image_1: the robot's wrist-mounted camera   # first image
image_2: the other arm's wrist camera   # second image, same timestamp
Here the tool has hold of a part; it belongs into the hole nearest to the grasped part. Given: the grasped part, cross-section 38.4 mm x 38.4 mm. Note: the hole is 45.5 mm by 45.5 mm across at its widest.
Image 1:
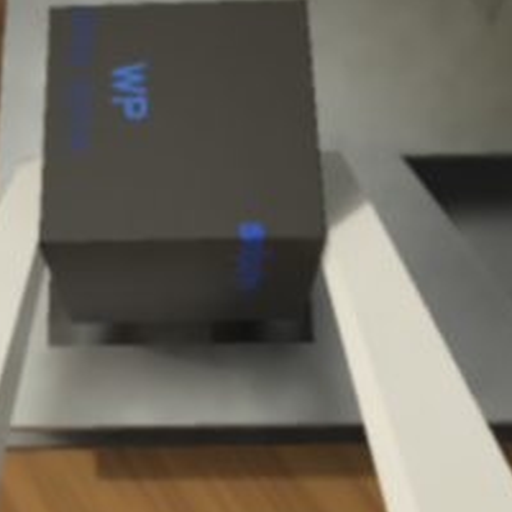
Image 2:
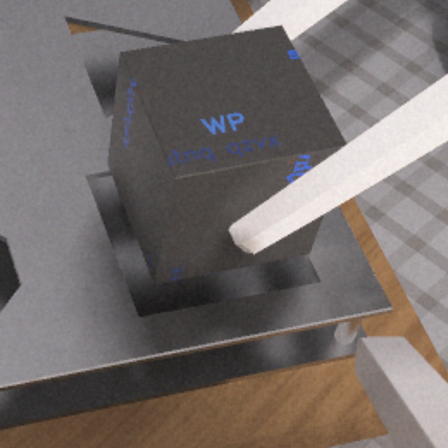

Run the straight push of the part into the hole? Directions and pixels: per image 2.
Yes. It's lined up and straight, so slide it straight in.
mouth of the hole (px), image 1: [178, 220]
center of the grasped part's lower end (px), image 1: [184, 215]
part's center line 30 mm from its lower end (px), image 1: [180, 135]
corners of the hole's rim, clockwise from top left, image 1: [56, 110], [297, 105], [314, 342], [46, 346]
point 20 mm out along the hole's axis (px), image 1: [175, 173]
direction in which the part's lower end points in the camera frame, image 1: [0.05, 0.42, 0.91]
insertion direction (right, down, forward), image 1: [0.04, 0.41, 0.91]
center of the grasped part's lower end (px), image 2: [205, 208]
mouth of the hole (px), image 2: [199, 226]
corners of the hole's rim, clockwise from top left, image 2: [85, 175], [254, 146], [321, 281], [139, 317]
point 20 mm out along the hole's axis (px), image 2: [213, 170]
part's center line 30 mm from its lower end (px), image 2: [226, 119]
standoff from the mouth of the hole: 5.0 mm
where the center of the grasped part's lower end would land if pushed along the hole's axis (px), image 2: [202, 222]
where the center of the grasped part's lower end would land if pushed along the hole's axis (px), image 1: [185, 225]
